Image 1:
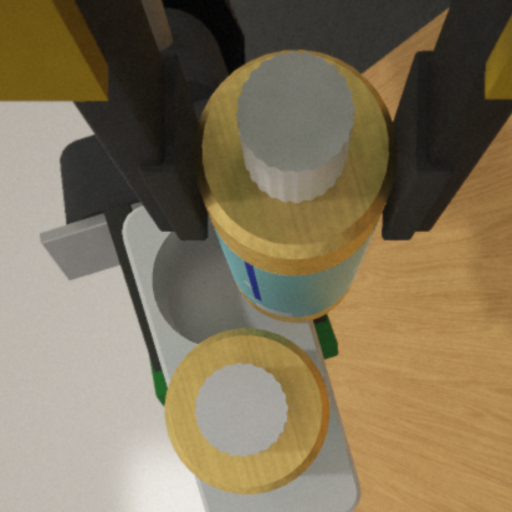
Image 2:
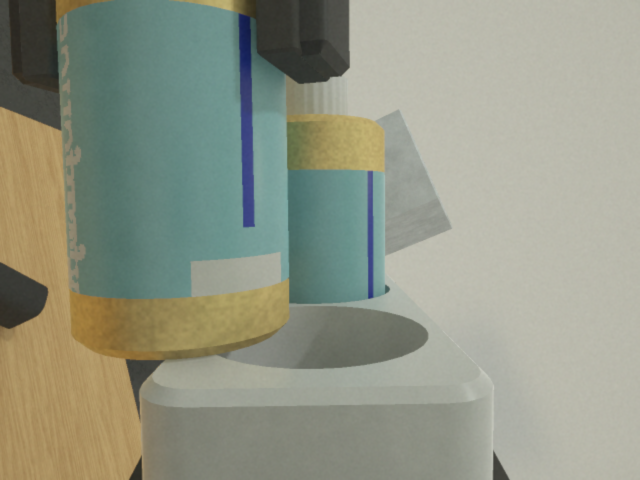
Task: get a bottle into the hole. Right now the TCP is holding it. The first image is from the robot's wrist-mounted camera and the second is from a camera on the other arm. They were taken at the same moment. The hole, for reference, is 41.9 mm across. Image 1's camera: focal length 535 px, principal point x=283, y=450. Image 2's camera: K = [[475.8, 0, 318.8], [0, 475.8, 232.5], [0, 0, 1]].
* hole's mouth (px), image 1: x=218, y=280
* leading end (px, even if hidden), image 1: x=294, y=260
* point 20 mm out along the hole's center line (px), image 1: x=208, y=259
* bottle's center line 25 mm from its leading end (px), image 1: x=294, y=230
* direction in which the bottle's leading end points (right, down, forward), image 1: [0.02, -0.04, 1.00]
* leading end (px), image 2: x=187, y=329
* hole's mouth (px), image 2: x=314, y=330
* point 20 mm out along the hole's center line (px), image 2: x=313, y=223
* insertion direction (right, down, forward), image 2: [0.01, 1.00, 0.07]
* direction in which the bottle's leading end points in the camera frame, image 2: [0.01, 1.00, 0.07]
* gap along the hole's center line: 0 mm
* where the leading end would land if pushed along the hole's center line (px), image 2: x=187, y=330
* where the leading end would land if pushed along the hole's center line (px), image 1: x=294, y=260

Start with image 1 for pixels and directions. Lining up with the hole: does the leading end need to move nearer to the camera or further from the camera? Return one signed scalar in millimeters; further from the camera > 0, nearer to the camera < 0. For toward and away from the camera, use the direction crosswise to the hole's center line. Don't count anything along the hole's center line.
0

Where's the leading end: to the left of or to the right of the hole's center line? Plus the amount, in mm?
right, 24 mm

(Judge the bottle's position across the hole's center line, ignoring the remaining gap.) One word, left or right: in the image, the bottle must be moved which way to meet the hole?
left

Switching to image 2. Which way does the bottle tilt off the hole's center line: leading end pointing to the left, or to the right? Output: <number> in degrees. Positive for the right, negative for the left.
0.0

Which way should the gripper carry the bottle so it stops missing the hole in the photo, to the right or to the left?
It should carry it to the right.

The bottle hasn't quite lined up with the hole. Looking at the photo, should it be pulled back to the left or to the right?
It should be pulled back to the right.
